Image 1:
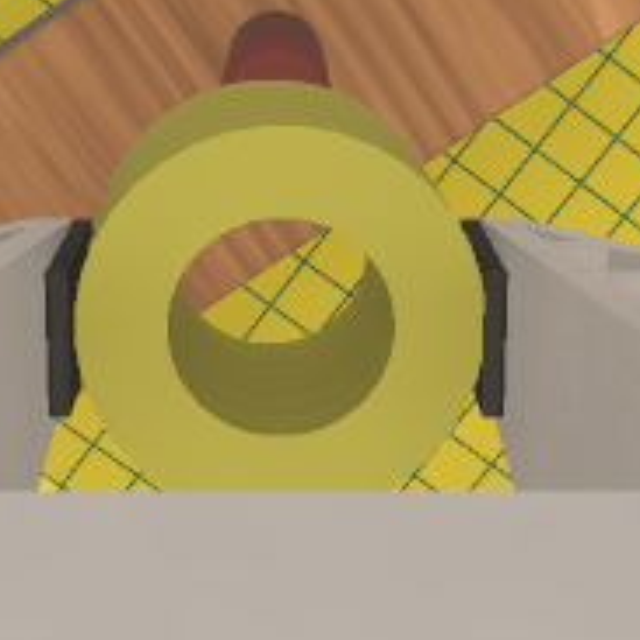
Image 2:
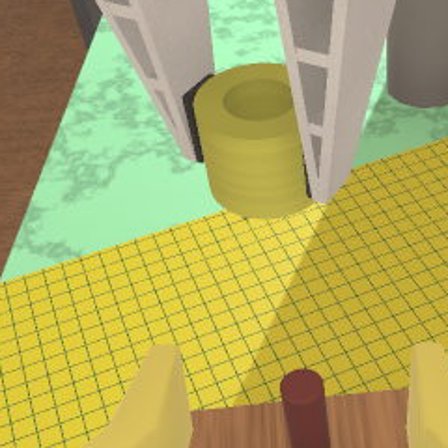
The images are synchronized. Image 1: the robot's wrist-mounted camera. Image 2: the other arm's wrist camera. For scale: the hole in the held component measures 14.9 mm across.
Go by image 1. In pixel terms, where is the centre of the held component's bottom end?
(270, 251)
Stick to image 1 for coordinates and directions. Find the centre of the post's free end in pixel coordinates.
(275, 98)
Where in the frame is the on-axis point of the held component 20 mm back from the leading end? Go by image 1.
(280, 326)
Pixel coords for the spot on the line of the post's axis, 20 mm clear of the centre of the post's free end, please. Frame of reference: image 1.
(275, 125)
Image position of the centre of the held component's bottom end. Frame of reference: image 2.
(269, 179)
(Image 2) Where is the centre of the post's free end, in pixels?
(301, 384)
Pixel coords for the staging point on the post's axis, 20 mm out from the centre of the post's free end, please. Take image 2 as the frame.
(295, 343)
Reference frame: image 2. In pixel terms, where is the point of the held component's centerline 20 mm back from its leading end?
(259, 101)
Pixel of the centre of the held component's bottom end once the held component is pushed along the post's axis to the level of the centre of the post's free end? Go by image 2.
(300, 383)
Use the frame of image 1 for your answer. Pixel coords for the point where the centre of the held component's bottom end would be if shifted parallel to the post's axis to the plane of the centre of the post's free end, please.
(272, 98)
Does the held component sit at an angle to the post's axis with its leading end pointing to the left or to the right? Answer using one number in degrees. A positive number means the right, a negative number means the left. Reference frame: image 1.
-2
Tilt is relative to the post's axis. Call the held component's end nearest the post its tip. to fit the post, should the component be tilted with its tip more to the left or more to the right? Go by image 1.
right
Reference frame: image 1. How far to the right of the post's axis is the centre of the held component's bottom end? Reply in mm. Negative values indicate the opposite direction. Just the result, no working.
-0.4
